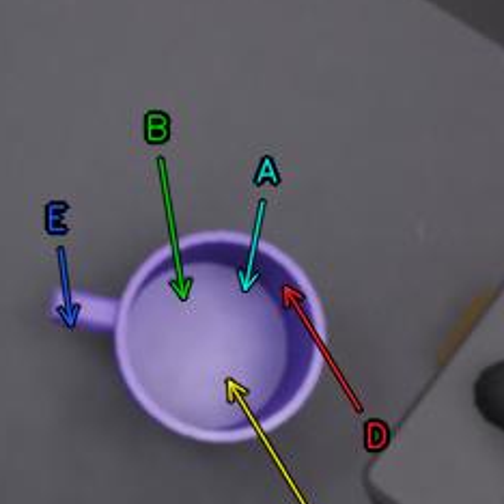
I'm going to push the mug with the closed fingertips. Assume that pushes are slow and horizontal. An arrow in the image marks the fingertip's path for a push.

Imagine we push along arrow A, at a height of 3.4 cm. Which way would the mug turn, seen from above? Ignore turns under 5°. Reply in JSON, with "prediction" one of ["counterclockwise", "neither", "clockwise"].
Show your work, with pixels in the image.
The push goes from (262, 201) to (245, 289).
In the image, it goes mostly down.
The center of mass is at (197, 338).
The push's line passes right of the center of mass.
Pushing down, right of the center of mass, turns it clockwise.
Answer: {"prediction": "clockwise"}
